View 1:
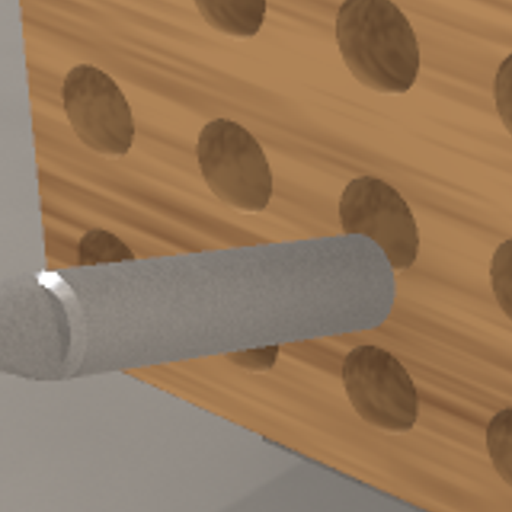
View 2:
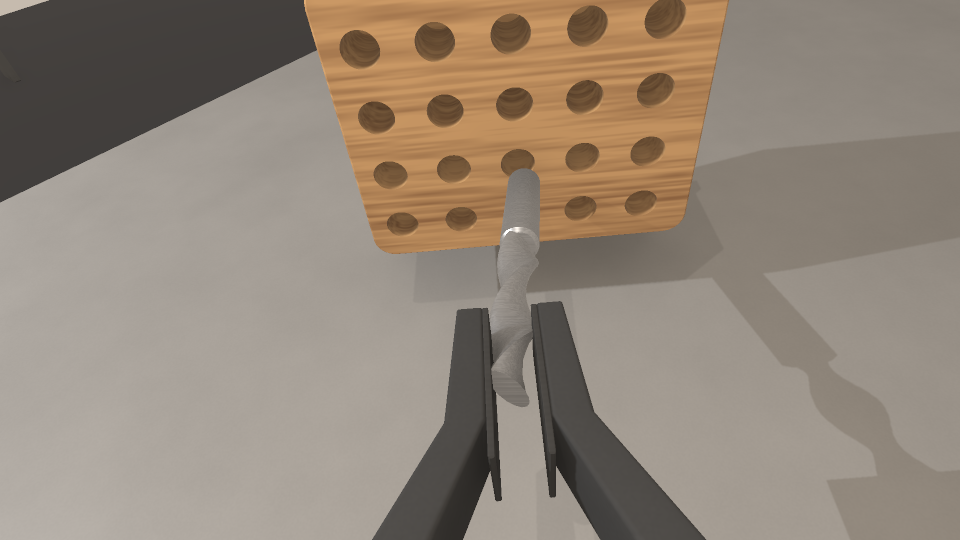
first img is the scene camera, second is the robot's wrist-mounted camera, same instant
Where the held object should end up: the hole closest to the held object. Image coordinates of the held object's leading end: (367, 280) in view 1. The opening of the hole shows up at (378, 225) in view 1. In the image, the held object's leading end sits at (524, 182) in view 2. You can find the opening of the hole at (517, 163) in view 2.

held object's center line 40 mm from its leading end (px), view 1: (65, 323)
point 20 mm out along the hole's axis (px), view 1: (251, 291)
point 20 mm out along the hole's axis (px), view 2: (522, 201)
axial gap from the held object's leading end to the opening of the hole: 0.0038 m
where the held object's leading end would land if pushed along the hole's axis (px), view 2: (523, 175)
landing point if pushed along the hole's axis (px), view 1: (389, 268)
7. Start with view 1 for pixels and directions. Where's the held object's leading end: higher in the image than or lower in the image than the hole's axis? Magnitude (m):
lower, 0.0046 m
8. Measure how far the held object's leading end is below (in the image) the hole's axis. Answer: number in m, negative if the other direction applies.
0.0046
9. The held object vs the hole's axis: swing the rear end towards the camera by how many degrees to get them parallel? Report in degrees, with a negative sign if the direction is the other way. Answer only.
-4
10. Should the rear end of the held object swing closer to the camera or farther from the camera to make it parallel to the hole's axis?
farther
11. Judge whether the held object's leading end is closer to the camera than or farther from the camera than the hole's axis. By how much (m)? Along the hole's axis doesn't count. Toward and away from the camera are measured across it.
farther, 0.0018 m
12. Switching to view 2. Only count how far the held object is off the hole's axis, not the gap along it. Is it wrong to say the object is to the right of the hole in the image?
No
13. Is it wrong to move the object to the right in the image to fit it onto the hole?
Yes
